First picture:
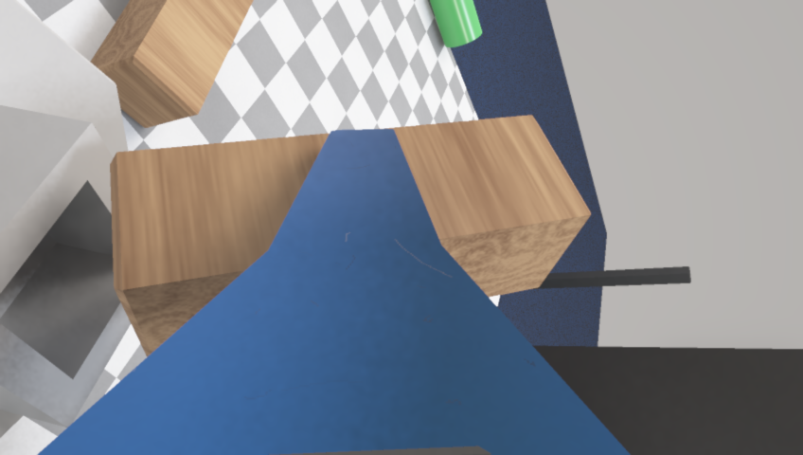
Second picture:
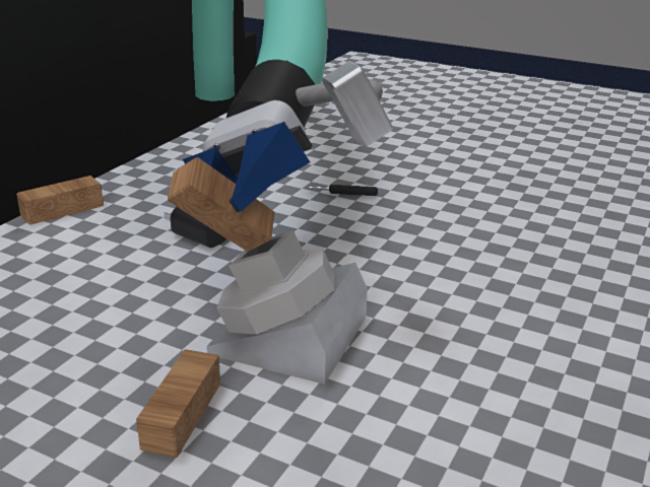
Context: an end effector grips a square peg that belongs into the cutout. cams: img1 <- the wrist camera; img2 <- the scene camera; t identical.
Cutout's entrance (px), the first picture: (80, 283)
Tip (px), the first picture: (128, 263)
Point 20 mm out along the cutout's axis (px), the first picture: (193, 309)
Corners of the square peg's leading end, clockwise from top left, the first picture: (109, 164), (139, 246), (146, 356), (113, 288)
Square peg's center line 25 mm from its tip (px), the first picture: (294, 239)
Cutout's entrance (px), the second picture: (261, 247)
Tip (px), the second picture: (262, 232)
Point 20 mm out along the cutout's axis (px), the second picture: (249, 222)
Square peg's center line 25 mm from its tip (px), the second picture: (235, 214)
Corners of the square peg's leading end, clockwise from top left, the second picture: (253, 225), (274, 214), (271, 239), (249, 250)
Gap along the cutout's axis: 11.0 mm
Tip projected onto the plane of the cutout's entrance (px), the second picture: (268, 246)
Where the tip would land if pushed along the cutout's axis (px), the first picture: (64, 249)

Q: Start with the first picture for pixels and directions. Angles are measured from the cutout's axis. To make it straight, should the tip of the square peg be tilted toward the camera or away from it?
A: The tip should be tilted 23° away from the camera.

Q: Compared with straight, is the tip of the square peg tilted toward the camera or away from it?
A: The tip is tilted 23° toward the camera.

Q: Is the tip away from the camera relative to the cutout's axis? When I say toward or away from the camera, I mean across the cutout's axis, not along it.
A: No

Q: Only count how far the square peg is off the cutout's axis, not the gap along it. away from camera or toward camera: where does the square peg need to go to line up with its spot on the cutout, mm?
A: away from camera, 5.9 mm

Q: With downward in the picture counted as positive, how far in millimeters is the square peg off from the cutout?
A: -4.6 mm

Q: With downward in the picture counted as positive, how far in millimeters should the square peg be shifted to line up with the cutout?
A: +4.6 mm

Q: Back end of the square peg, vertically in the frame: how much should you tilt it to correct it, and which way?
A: 24°, down

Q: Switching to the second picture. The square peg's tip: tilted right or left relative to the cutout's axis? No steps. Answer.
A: Right
